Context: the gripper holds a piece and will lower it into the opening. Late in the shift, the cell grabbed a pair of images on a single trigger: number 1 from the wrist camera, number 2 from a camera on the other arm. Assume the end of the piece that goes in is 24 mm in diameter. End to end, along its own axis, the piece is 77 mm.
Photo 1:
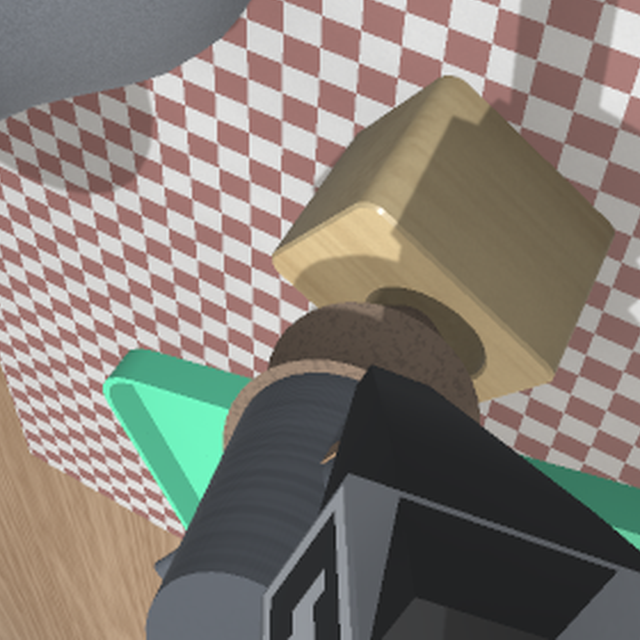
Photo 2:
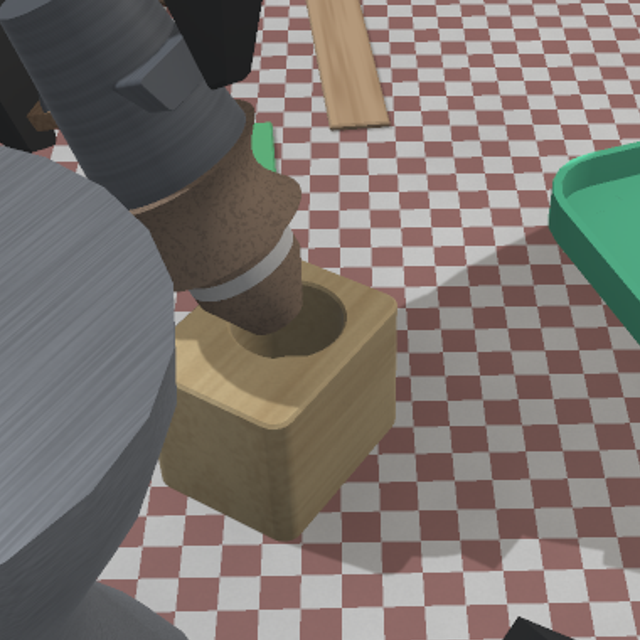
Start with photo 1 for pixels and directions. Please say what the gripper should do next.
Tilt the piece's rear end 26° further from the camera, pivoting on its leading end. Shift the piece 2.6 mm to the right and 1.6 mm further from the camera. Then push it straight in.
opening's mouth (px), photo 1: (421, 335)
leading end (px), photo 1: (404, 336)
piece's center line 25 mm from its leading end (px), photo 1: (365, 412)
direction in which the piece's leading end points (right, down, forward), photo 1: [0.30, -0.28, 0.91]
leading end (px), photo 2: (275, 314)
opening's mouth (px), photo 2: (286, 318)
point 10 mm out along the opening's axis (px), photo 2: (284, 281)
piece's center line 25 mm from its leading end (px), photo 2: (214, 220)
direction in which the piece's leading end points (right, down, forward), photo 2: [0.43, 0.67, 0.61]
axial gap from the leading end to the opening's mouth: 3.0 mm
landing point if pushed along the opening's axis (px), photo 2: (276, 325)
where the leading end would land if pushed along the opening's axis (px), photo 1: (411, 324)
